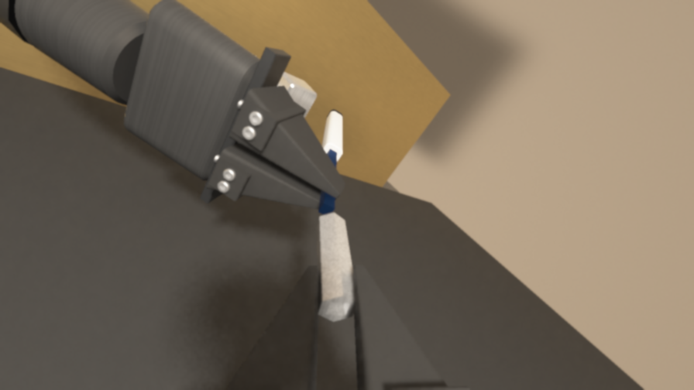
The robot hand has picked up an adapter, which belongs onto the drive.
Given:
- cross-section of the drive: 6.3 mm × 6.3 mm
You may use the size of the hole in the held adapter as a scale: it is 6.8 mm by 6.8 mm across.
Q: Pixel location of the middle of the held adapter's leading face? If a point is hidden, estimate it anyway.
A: [330, 223]
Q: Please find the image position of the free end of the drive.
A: [326, 210]
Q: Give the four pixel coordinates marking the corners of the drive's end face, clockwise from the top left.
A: [324, 203], [335, 208], [328, 217], [317, 212]
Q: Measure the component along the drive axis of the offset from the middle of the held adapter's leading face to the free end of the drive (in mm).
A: 10
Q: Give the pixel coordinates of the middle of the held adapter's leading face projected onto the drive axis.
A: [325, 222]
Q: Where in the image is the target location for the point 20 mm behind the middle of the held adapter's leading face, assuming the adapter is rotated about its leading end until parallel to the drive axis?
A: [328, 253]
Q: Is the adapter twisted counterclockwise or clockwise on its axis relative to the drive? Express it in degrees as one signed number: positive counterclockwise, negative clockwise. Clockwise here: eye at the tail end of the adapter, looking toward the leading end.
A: +17.6
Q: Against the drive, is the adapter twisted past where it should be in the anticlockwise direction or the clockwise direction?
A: anticlockwise
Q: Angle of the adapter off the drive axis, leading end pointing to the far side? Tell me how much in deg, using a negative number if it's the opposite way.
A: -1.3
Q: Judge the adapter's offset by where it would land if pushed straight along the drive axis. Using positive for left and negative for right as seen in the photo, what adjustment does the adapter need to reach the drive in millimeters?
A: +2 mm
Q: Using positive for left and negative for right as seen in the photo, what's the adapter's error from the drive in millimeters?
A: -2 mm
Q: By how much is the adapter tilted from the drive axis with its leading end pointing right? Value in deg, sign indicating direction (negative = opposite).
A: -5.3
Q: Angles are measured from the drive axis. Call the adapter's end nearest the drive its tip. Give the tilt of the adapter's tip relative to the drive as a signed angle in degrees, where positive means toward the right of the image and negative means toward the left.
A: -5.3°
